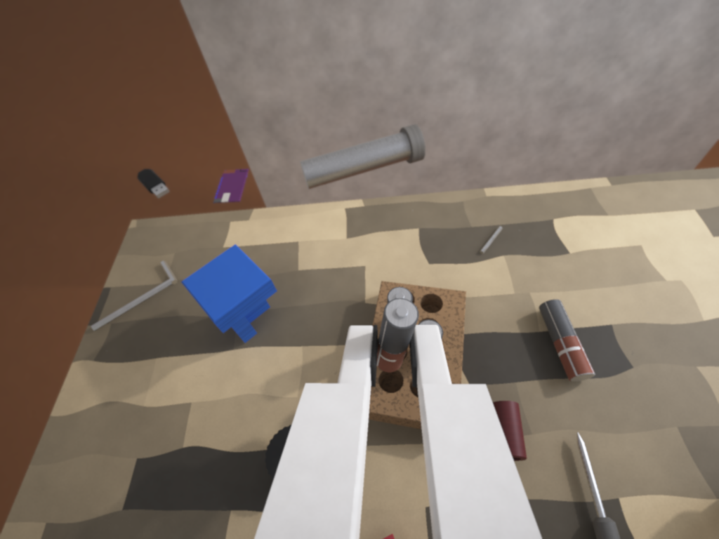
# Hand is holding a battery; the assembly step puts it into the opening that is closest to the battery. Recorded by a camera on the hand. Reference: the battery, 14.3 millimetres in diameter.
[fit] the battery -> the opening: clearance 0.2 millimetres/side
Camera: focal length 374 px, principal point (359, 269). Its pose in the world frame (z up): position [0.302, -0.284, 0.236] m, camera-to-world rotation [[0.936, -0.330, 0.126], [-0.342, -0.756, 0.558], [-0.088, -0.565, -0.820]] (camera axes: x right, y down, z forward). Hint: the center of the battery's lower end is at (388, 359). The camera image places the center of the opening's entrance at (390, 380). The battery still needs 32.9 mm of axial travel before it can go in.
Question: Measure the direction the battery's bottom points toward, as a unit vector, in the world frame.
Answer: [-0.12, 0.04, -0.99]

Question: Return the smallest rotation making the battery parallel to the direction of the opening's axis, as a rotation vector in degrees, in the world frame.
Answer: [-2, -7, 0]

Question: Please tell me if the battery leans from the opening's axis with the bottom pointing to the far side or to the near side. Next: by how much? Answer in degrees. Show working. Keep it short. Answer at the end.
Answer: If it were straight, the battery would be seen about 21° from end-on
It's seen about 22° from end-on
Its rear end leans 22 - 21 = 1° to the far side, so its bottom points to the near side
So: 1 degree to the near side

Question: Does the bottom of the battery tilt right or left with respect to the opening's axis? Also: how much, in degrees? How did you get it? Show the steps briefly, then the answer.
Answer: Bottom at (388, 359)
50 mm back along its center line: (401, 312)
If it were straight, that would be at (385, 313)
The difference has a component of 16.0 px right
At about 2.47 px/mm, that's 16.0 / 2.47 = 6.5 mm
Its rear end leans asin(6.5 / 50) = 7° that way, so its bottom points left
So: 7 degrees left
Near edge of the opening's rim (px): (391, 393)
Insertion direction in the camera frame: [0.09, 0.56, 0.82]
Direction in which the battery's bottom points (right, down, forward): [-0.04, 0.57, 0.82]
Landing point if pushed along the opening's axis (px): (389, 379)
